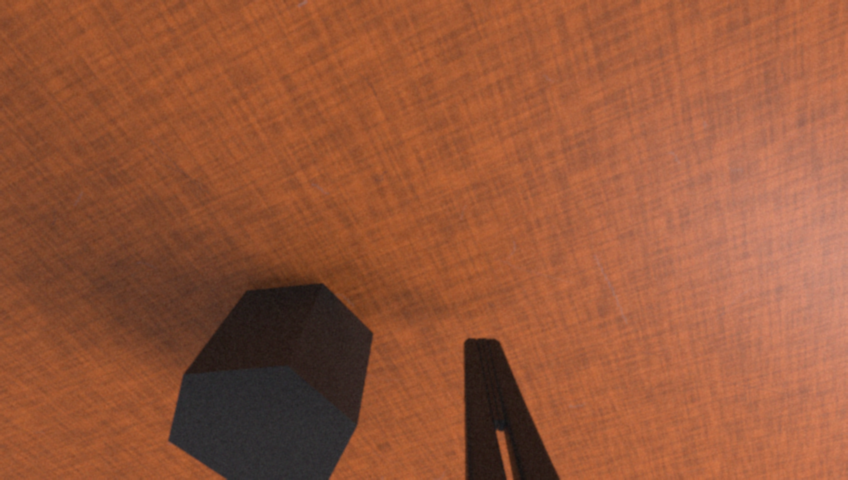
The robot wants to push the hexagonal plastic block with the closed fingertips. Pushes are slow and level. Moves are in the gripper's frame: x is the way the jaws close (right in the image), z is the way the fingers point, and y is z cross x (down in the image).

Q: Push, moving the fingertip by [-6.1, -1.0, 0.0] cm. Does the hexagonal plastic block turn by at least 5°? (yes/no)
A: yes

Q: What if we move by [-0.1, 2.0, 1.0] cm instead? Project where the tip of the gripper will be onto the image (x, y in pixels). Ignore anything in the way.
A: [470, 363]

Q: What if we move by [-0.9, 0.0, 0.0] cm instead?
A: [457, 341]
